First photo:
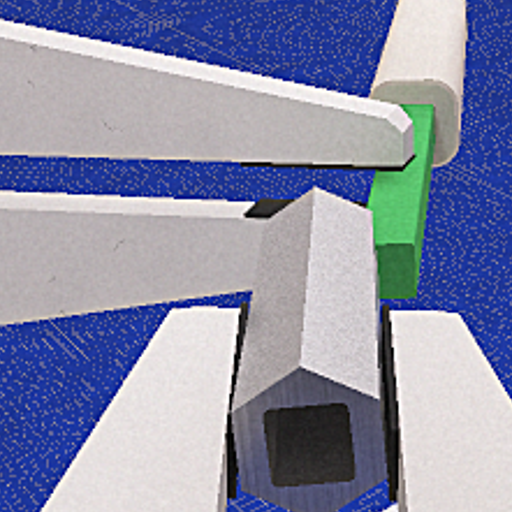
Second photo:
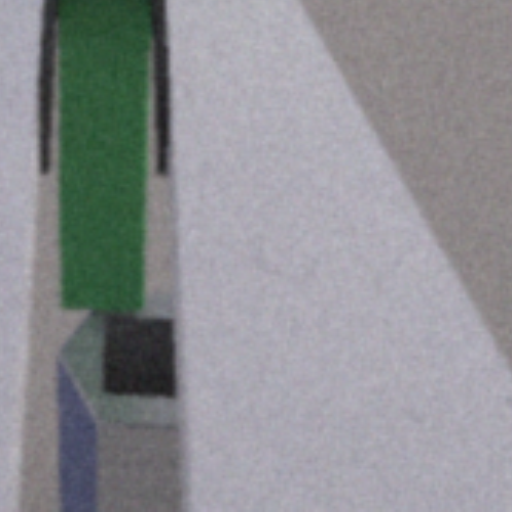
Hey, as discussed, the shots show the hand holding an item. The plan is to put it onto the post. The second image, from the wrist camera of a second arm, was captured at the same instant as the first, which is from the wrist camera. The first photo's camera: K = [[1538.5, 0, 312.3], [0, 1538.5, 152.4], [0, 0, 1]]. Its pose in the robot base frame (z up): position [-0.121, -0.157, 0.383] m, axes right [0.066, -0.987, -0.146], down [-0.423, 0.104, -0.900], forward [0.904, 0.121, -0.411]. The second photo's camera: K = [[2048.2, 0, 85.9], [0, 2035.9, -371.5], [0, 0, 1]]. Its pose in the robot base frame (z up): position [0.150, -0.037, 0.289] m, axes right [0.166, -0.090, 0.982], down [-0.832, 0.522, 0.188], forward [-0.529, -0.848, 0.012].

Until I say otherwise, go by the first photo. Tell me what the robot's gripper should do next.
Swing the item's rear end 5° left, pivoting on its leading end. Twist it 3° clockwise, as seen from its rear end. Move the item 7.6 mm right and 1.4 mm farther from the camera. Then slide it straight on.
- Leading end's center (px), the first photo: [321, 244]
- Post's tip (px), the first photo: [386, 271]
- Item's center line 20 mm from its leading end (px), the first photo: [317, 311]
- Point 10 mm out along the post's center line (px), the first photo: [380, 304]
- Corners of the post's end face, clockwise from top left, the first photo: [356, 244], [414, 243], [416, 298], [359, 299]
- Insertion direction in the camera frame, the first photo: [0.11, -0.27, 0.96]
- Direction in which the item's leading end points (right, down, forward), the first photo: [0.02, -0.26, 0.96]
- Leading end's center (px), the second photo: [147, 356]
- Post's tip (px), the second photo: [102, 277]
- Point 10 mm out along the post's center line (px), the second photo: [101, 365]
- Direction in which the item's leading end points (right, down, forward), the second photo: [0.00, -0.82, -0.58]
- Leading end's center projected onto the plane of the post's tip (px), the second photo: [148, 350]
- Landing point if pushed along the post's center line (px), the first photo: [322, 242]
